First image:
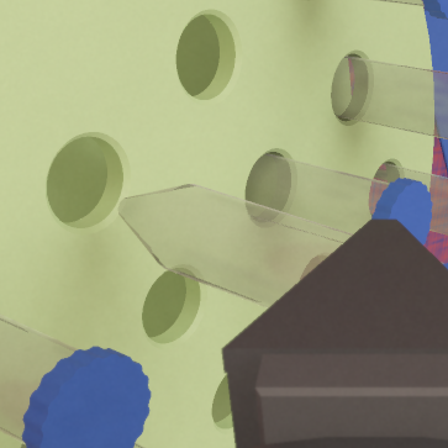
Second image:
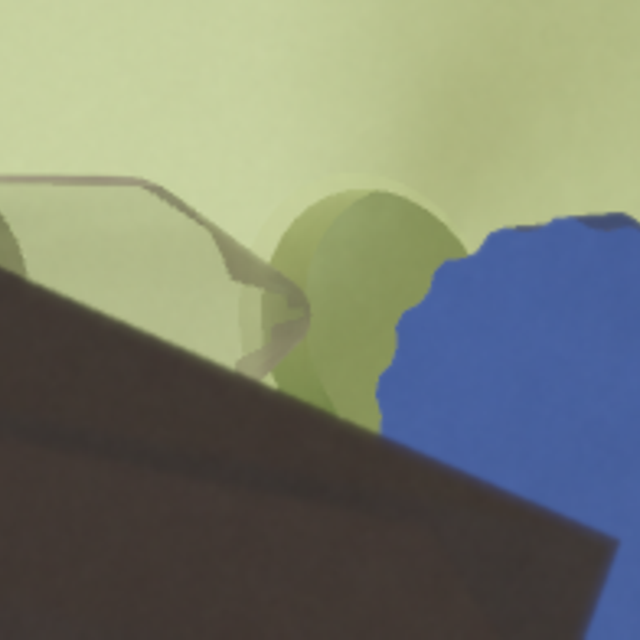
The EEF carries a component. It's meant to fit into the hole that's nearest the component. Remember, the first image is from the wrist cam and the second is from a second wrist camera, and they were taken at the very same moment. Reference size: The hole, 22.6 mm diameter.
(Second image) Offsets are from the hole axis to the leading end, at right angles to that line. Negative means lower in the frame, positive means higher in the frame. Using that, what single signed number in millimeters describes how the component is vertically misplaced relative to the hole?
+2.2 mm

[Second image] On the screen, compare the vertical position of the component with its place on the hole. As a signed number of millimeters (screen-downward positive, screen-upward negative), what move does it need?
+2.2 mm

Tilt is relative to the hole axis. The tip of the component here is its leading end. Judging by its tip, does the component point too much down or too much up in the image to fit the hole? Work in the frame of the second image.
down

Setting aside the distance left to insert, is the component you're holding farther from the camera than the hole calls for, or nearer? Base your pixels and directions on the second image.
Nearer

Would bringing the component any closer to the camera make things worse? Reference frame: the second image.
Yes
